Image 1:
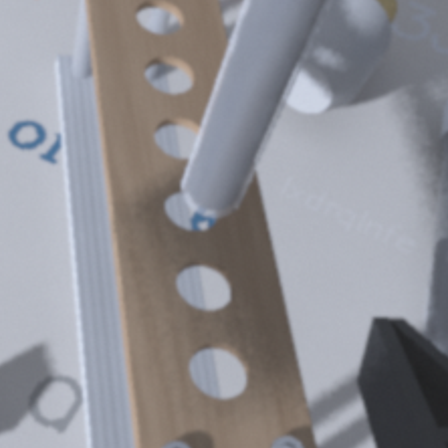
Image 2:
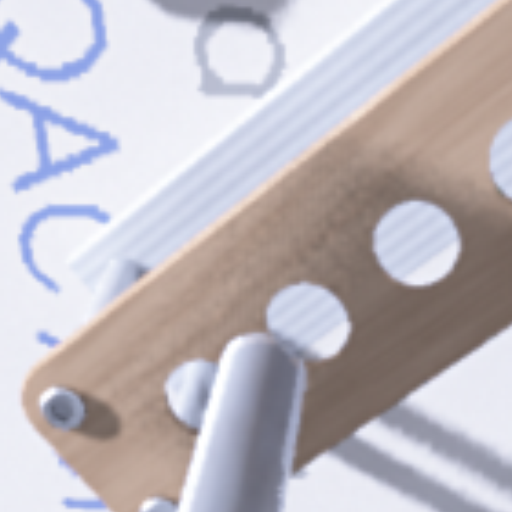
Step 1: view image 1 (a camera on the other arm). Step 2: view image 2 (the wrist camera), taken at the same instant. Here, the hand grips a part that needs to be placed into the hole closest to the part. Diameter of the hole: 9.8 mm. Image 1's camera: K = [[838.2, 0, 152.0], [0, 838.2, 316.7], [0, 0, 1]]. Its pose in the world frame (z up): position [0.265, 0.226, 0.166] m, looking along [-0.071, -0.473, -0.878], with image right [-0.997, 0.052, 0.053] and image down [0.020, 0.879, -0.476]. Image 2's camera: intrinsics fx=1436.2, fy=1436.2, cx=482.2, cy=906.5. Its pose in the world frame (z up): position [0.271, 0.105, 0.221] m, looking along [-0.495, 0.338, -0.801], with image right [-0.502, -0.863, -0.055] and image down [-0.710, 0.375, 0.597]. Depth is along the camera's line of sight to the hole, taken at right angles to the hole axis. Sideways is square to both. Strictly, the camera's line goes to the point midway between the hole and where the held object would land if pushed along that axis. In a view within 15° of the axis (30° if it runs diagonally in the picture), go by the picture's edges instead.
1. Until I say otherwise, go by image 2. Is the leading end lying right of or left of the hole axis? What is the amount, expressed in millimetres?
3.5 mm left
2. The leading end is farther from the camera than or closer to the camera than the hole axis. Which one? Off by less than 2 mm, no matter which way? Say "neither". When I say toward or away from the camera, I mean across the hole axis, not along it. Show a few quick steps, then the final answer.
Image 2: leading end at [264, 371], hole at [307, 326]
Image 1: leading end at [210, 194], hole at [205, 284]
Let g be the gap along the axis, d the offset away from image 2's camera, and s the offset to the right in image 2
s ≈ -3.5 mm
In image 2 it looks 5.3 mm out along the axis: 0.37 g + 0.93 d + 0.02 s = 5.3
In image 1 it looks 11.9 mm out along the axis: 0.57 g - 0.3 d + 0.77 s = 11.9
Solving: g = 23.7 mm, d = -3.6 mm
So: closer
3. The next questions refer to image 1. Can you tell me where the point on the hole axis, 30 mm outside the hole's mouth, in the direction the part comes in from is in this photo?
[257, 171]
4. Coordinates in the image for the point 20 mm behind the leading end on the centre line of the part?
[249, 95]
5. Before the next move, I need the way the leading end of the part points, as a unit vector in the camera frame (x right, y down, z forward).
[-0.18, 0.48, 0.86]
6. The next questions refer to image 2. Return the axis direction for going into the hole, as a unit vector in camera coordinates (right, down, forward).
[-0.02, -0.68, 0.73]
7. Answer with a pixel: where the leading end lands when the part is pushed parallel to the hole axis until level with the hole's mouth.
[283, 287]
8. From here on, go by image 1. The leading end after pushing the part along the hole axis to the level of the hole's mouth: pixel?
[175, 281]
